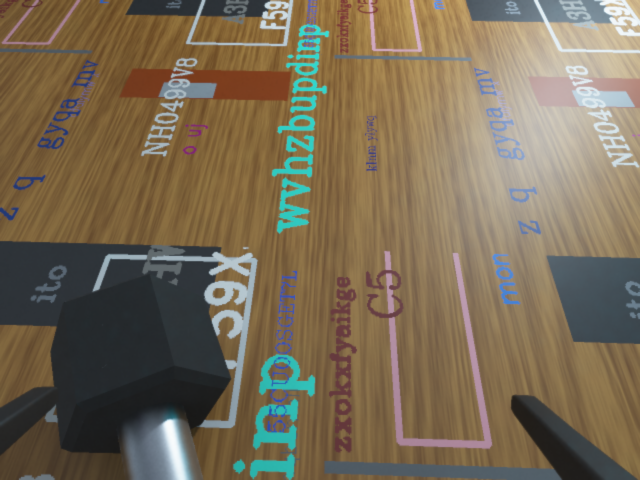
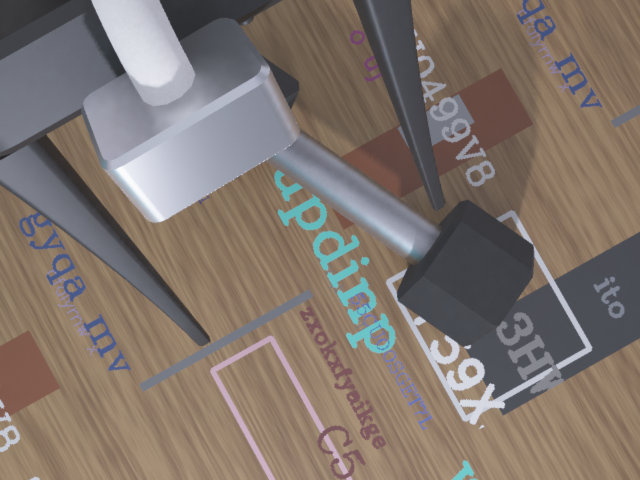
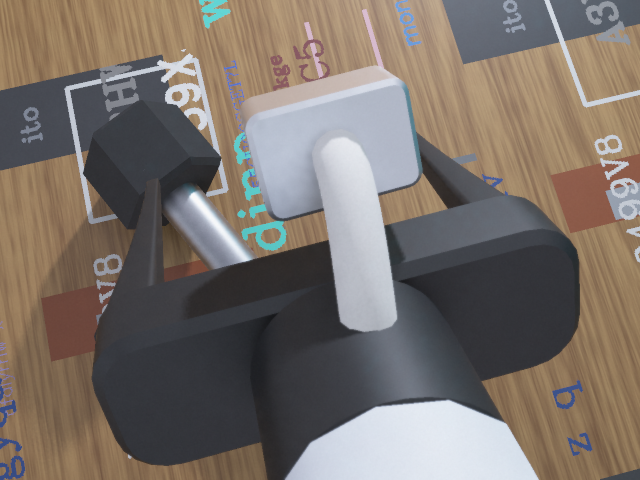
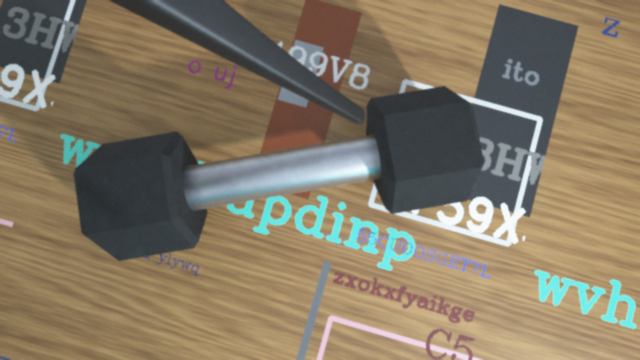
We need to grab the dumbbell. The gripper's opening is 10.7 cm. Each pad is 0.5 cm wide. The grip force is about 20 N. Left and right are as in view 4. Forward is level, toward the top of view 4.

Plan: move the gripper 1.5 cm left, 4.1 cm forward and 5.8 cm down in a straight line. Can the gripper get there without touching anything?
Yes.
